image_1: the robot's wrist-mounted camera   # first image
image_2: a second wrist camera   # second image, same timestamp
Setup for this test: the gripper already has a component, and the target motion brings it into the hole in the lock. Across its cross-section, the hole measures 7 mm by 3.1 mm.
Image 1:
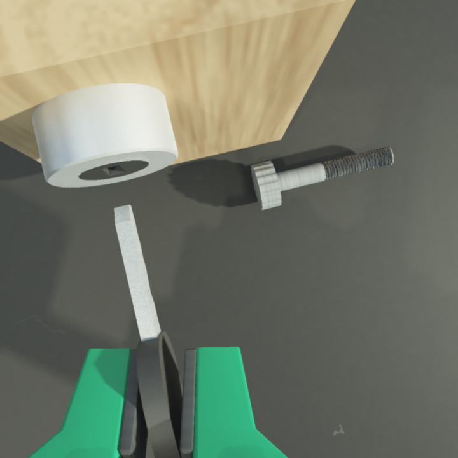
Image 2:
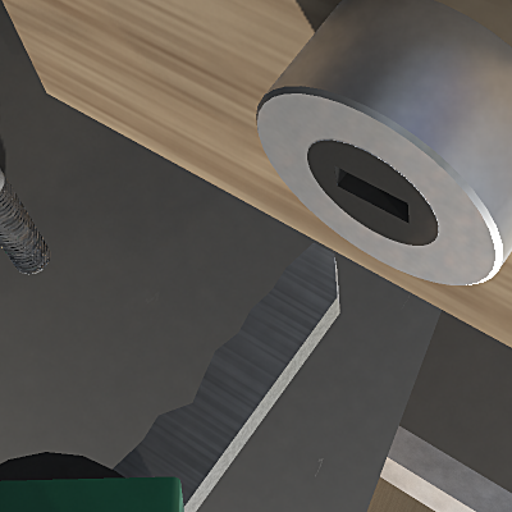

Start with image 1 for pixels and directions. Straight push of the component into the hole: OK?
Yes. It's lined up and straight, so guide it straight in.
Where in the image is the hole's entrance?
[114, 170]
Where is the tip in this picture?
[122, 206]
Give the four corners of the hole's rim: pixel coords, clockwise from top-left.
[101, 168], [119, 164], [126, 171], [109, 175]
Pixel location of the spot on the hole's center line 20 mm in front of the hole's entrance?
[139, 280]
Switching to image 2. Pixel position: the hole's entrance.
[371, 193]
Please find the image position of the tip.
[325, 256]
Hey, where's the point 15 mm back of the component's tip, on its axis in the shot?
[212, 407]
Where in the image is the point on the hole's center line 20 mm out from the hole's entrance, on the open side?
[226, 389]
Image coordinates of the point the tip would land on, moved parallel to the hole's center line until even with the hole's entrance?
[371, 194]
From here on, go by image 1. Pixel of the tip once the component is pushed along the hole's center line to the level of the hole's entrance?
[114, 170]
